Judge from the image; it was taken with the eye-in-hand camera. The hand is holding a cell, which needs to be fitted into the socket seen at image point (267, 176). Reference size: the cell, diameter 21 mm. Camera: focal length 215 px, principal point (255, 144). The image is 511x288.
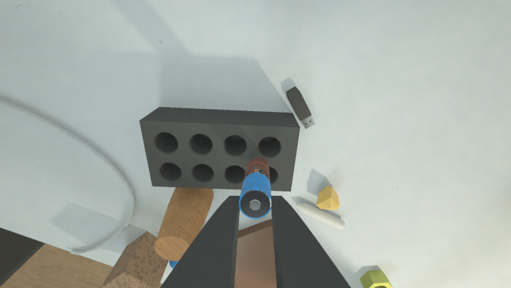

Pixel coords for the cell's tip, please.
(257, 167)
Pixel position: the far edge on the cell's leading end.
(258, 177)
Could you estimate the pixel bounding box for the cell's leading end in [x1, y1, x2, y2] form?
[247, 156, 269, 177]
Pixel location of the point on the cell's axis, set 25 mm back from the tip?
(257, 177)
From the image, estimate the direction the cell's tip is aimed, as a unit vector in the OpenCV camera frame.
[0.04, -0.23, 0.97]
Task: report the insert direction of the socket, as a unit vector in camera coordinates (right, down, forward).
[0.00, -0.43, 0.90]
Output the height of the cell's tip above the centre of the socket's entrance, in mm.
8.4
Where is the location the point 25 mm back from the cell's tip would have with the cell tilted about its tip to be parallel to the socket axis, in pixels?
(258, 182)
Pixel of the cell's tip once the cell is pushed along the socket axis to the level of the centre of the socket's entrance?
(257, 162)
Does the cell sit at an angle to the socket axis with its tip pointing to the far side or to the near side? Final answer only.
Far side
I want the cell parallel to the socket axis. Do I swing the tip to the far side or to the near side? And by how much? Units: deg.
12.3° to the near side
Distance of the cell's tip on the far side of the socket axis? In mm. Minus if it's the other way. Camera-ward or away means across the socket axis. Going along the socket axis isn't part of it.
-16.6
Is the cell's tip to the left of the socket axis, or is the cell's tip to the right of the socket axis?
Left
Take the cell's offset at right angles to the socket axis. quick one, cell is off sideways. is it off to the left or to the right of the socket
to the left
